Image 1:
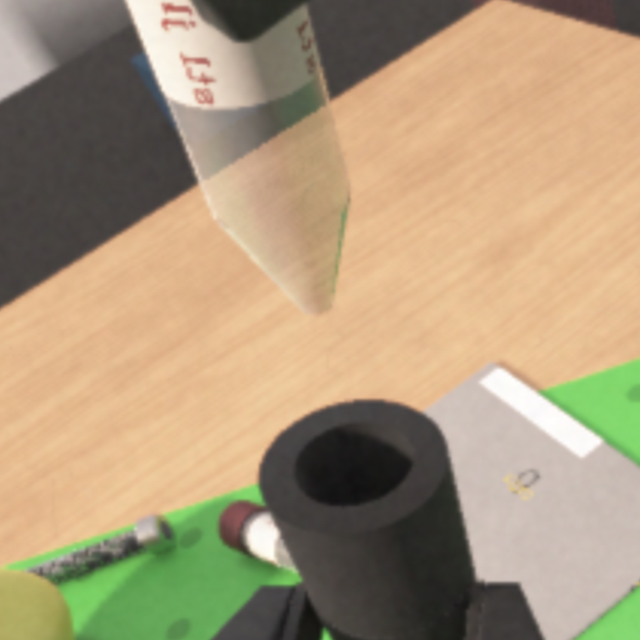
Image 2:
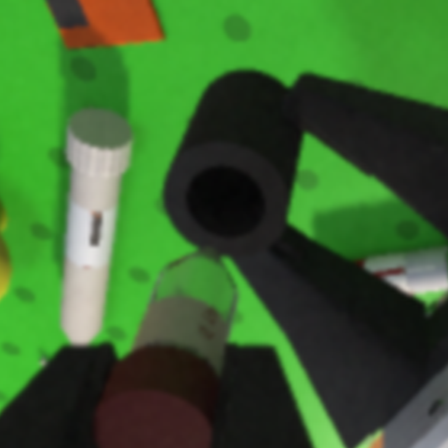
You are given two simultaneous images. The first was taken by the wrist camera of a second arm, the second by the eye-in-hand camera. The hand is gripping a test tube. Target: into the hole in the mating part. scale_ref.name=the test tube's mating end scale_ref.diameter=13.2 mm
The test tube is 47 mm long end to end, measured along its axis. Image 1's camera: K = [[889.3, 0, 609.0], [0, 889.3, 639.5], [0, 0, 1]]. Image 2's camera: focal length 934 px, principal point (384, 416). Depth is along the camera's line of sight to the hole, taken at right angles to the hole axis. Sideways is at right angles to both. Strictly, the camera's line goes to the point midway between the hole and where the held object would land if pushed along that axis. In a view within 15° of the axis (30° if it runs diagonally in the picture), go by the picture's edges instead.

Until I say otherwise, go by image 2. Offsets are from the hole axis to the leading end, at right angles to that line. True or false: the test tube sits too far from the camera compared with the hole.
False
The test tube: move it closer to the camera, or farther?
Farther
